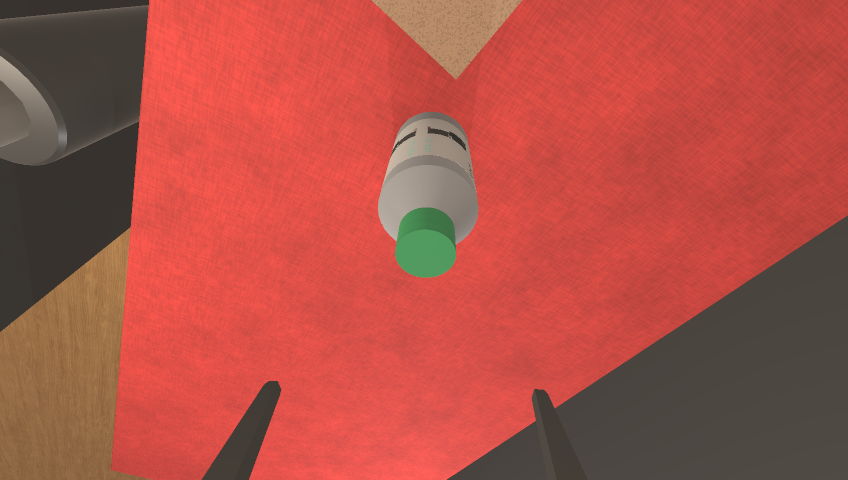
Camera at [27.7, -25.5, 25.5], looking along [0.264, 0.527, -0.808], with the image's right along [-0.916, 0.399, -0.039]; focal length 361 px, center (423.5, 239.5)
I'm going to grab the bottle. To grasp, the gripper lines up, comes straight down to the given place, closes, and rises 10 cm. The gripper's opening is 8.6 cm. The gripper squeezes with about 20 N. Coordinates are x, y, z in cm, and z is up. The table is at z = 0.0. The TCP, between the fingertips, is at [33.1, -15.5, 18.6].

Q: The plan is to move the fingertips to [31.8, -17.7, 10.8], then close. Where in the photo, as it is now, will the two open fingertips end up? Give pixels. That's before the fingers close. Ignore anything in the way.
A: [334, 205] and [515, 208]

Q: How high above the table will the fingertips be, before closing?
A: 10.8 cm

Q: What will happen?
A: It slips out as the fingers close.

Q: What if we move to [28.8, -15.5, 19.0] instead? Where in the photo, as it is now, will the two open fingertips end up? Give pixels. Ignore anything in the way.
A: [390, 369] and [681, 378]

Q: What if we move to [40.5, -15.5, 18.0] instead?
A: [138, 406] and [346, 414]
